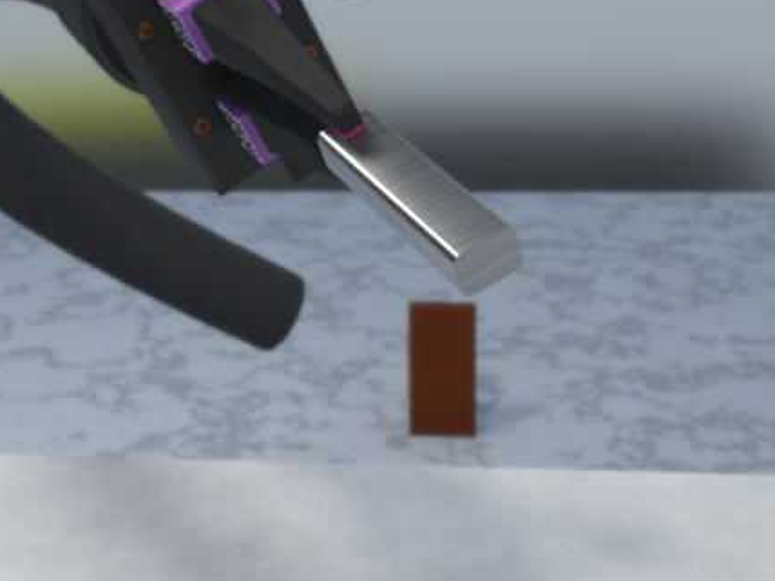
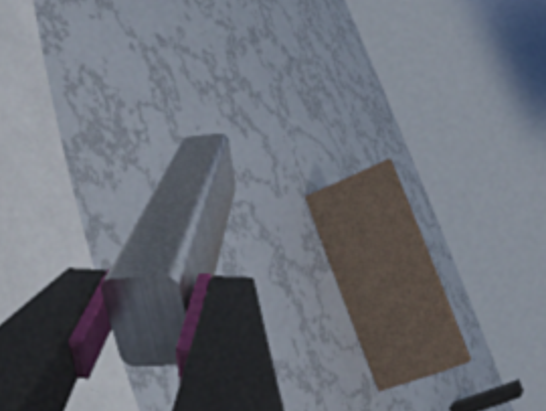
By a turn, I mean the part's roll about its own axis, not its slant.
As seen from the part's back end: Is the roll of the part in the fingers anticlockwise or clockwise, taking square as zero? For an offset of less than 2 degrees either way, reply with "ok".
anticlockwise
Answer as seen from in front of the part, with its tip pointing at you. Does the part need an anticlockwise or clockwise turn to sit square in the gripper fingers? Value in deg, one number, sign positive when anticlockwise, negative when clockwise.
7
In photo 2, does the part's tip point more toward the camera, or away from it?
away
